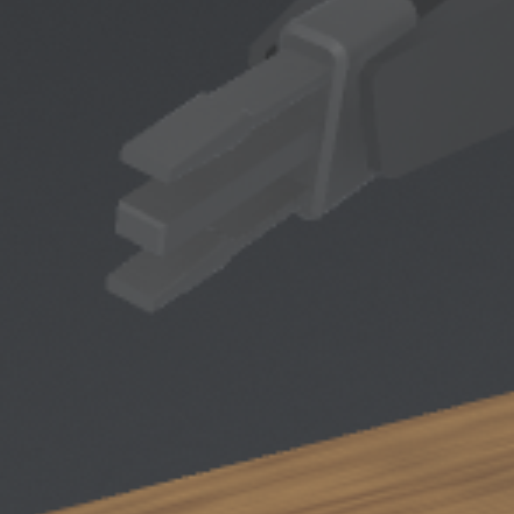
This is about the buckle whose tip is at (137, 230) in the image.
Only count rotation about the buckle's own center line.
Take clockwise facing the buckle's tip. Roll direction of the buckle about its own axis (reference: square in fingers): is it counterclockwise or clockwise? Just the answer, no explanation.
Clockwise
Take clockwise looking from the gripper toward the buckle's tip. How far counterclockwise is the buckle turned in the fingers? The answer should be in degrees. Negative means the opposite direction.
17
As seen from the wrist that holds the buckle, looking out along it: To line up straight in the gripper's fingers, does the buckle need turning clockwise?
Yes
